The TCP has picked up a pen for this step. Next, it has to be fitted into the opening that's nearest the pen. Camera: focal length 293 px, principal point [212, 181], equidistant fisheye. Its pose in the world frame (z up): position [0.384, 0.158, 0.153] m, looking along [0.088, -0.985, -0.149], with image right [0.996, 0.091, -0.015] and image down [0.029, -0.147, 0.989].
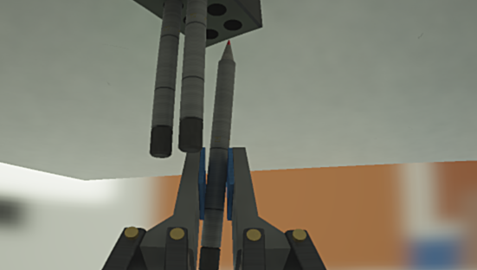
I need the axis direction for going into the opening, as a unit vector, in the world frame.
[0.00, 0.00, -1.00]
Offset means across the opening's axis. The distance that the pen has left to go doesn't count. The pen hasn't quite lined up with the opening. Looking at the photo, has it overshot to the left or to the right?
It has overshot to the left.
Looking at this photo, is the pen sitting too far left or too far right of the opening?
It's sitting too far left.
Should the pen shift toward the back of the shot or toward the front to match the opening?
Toward the front
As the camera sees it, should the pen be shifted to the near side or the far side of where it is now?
the near side
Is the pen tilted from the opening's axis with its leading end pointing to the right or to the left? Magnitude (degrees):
4° right
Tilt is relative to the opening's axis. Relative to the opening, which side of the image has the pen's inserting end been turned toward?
Right
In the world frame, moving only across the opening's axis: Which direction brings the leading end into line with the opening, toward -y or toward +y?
+y
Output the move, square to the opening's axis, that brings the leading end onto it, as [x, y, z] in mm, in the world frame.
[1.9, 2.9, 0.0]
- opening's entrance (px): [232, 25]
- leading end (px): [228, 40]
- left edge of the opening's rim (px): [223, 25]
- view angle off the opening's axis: 51°
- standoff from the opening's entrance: 0.9 cm
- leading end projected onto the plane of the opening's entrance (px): [228, 28]
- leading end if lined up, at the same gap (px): [233, 37]
